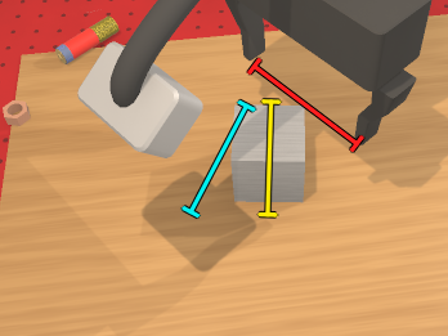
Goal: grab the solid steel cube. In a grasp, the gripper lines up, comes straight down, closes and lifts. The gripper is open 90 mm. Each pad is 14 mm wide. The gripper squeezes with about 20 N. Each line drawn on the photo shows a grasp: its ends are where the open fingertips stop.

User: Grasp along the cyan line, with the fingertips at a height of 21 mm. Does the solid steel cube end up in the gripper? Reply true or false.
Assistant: false
